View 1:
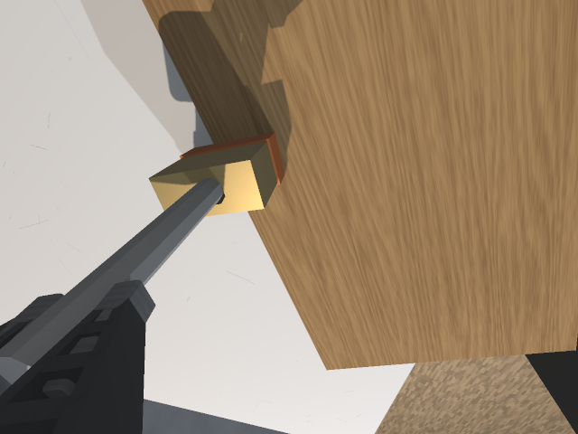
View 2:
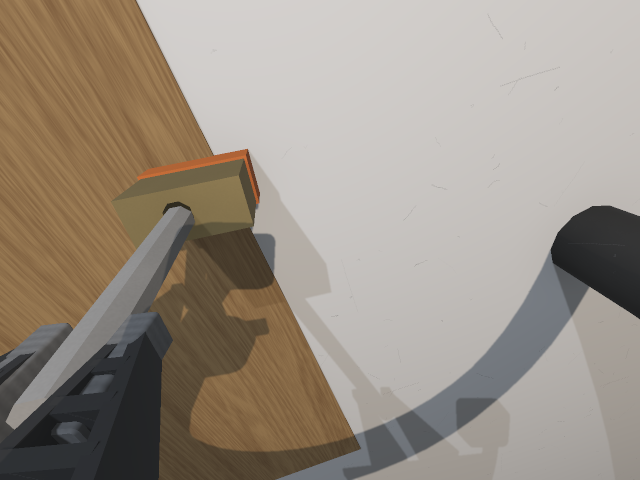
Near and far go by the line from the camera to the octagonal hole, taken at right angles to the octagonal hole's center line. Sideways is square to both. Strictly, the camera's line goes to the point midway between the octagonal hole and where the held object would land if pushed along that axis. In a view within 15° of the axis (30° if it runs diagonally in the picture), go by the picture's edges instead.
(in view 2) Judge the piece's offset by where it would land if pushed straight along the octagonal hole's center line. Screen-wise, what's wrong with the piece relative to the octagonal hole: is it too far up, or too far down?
It's too far down on the screen.

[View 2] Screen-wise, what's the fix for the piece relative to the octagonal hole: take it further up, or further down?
Take it further up on the screen.

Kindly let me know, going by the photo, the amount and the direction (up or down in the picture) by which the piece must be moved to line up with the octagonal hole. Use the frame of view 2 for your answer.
Up, 2.1 mm
